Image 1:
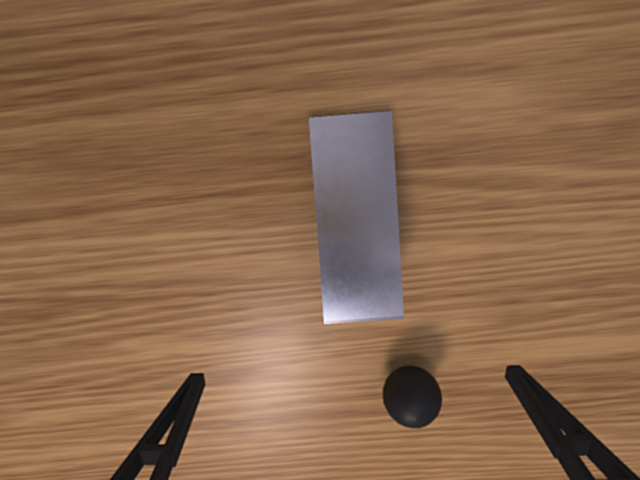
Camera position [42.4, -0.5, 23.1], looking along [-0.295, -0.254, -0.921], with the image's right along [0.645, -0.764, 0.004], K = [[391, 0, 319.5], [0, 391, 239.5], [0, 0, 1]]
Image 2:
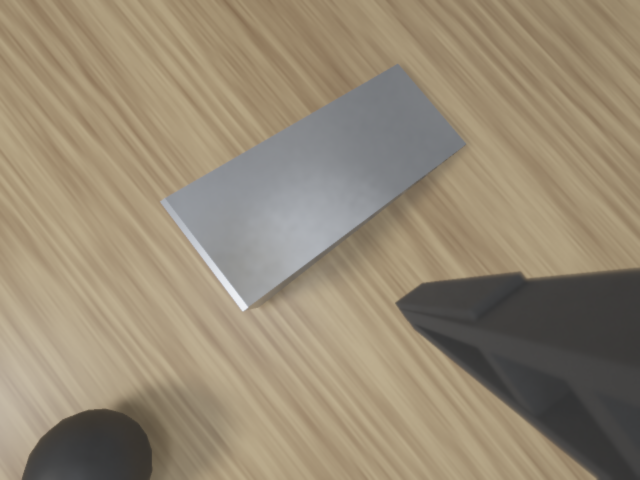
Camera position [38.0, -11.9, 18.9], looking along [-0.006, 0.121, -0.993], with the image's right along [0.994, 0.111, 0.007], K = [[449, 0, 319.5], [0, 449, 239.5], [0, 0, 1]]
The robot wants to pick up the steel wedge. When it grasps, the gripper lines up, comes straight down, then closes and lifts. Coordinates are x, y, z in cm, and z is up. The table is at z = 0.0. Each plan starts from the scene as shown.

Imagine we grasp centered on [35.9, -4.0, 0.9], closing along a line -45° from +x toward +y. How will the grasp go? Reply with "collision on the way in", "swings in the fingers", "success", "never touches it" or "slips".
collision on the way in

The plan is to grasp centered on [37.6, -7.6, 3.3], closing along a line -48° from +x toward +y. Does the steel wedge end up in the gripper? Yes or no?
No
